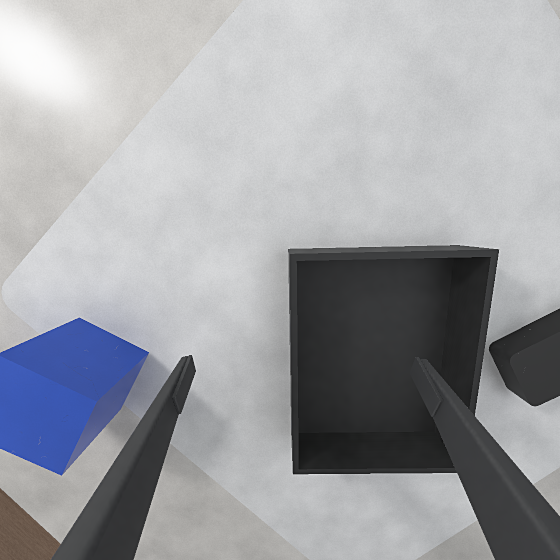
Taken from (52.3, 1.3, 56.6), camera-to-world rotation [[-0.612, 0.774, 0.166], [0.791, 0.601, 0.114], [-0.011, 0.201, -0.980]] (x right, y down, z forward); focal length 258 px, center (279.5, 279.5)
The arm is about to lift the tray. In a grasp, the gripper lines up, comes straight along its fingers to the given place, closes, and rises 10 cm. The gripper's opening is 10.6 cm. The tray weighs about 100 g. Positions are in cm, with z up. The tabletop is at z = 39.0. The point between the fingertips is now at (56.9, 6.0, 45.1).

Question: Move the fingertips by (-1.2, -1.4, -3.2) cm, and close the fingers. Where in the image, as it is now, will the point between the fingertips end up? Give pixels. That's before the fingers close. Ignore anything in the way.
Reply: (292, 307)

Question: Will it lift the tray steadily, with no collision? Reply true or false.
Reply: true

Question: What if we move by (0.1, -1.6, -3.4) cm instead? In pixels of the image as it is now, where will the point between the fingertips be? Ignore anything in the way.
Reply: (277, 321)

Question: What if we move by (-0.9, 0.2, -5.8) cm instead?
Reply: (306, 313)

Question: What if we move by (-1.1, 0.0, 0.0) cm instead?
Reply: (316, 347)

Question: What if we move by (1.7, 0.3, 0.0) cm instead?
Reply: (286, 391)

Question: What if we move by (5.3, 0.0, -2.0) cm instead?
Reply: (244, 410)

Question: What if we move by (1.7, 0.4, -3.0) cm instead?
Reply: (286, 362)

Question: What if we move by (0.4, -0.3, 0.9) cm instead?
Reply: (293, 376)
